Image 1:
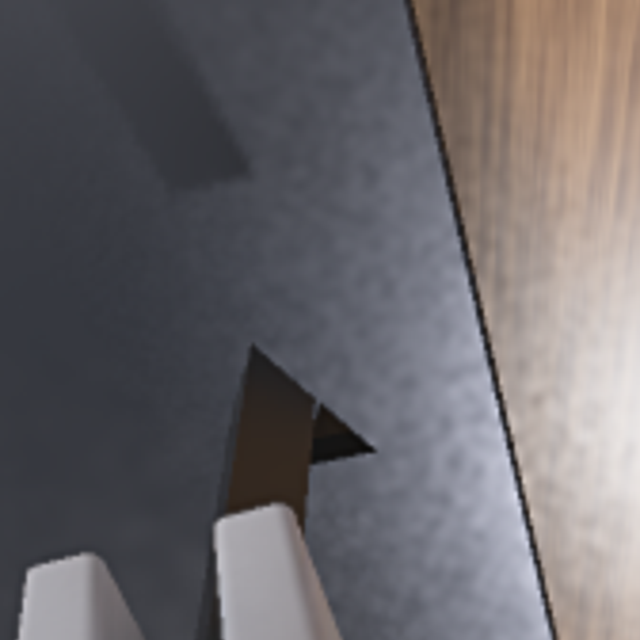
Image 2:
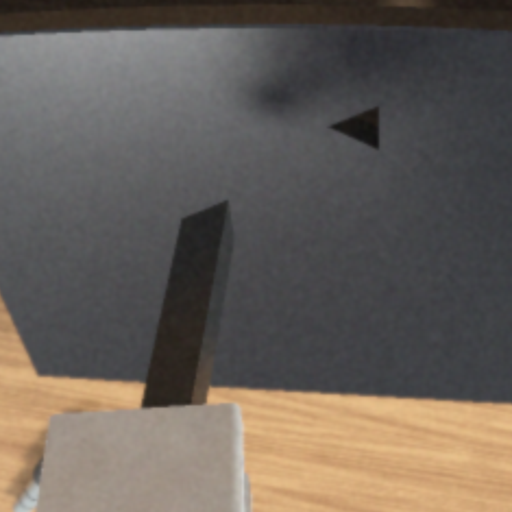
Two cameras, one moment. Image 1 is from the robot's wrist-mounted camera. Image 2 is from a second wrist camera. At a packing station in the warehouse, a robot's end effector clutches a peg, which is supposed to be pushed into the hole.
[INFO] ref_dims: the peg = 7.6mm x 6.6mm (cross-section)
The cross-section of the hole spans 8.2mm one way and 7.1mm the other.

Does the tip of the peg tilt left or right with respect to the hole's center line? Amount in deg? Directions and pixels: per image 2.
0°
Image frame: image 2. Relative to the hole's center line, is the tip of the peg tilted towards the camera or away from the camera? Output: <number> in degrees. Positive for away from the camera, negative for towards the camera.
-1
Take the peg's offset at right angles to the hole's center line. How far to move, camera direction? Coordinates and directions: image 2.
3.4 mm toward the camera.
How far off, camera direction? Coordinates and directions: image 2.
3.4 mm too far from the camera.
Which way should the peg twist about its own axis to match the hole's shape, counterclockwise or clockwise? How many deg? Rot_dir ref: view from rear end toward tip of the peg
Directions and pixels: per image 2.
0°
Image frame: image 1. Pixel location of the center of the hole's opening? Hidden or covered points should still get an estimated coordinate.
x=332, y=440
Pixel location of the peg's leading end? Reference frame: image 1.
x=265, y=386
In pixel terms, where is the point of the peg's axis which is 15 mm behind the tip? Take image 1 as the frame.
x=252, y=489
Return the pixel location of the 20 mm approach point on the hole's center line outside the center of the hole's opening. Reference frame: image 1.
x=326, y=564
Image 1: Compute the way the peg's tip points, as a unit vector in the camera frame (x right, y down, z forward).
[0.06, -0.63, 0.77]
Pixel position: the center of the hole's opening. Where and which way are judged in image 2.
x=361, y=127
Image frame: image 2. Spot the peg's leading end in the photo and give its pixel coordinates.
x=214, y=219
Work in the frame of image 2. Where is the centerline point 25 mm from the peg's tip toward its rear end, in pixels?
x=183, y=383
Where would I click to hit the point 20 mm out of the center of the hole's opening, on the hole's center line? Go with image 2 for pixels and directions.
x=354, y=235
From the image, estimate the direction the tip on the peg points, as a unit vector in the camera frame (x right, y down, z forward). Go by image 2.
[0.16, -0.82, 0.54]
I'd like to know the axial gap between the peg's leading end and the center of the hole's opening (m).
0.0176 m
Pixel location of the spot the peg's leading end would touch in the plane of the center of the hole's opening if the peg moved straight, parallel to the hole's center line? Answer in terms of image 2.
x=232, y=128
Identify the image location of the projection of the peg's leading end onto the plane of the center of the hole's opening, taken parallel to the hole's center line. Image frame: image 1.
x=277, y=286
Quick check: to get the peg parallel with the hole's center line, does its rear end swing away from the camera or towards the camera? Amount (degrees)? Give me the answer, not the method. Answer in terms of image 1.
0°
